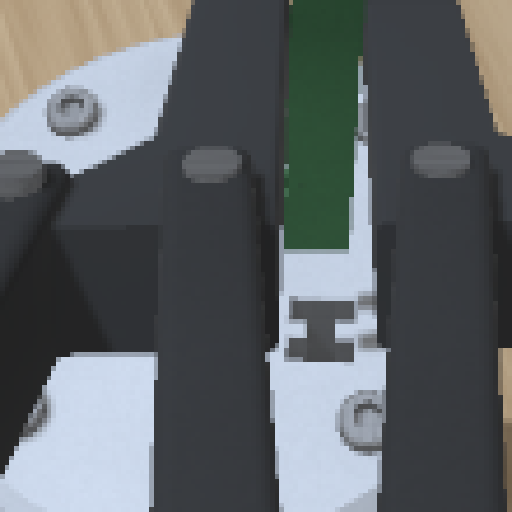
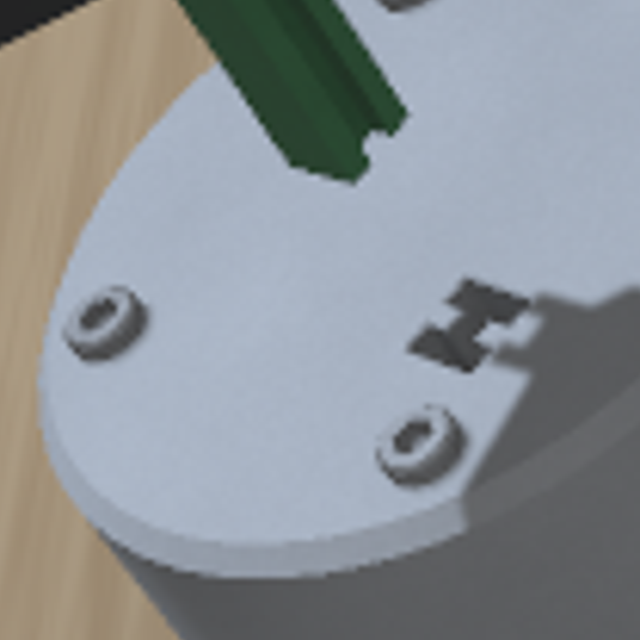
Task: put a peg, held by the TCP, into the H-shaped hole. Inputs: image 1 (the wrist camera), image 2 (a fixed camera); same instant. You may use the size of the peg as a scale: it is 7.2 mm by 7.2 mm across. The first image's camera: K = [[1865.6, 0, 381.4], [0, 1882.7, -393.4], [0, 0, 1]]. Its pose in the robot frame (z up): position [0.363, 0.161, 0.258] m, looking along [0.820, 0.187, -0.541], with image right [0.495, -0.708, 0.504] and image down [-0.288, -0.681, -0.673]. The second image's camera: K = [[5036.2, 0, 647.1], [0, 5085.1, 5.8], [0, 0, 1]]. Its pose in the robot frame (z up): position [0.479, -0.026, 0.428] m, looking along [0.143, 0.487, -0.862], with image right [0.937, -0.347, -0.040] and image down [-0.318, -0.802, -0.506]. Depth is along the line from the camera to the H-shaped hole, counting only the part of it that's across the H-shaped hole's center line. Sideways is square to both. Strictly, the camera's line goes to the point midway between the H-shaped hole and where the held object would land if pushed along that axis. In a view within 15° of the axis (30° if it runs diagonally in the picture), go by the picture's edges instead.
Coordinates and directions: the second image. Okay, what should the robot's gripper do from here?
Twist the peg 3.4° clockwise, as seen from its tail end. Shift the peg 1 mm toward the viewer. Then slide it straight in.
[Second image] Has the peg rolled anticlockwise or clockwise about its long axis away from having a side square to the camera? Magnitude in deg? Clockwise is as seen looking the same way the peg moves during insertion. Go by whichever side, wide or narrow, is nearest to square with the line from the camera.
anticlockwise, 27.7°
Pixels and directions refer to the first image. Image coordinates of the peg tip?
(316,221)
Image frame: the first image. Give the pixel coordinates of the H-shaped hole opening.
(321,329)
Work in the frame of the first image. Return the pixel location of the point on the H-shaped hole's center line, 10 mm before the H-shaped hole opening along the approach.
(321,279)
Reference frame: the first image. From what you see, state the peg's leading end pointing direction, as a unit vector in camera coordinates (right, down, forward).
[-0.05, 0.79, 0.62]
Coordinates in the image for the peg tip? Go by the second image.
(350,141)
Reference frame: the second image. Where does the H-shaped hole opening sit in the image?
(467,324)
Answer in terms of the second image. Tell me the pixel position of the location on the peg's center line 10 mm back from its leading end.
(290,51)
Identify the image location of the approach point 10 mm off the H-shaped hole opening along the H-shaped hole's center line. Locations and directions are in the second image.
(408,238)
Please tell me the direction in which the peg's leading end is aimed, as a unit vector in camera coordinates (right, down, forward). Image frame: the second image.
[0.41, 0.68, 0.61]
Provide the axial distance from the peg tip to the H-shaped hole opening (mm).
20 mm
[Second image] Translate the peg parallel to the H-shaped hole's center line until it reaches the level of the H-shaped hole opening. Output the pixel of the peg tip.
(469,315)
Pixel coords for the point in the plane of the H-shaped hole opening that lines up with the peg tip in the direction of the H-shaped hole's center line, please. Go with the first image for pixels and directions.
(317,322)
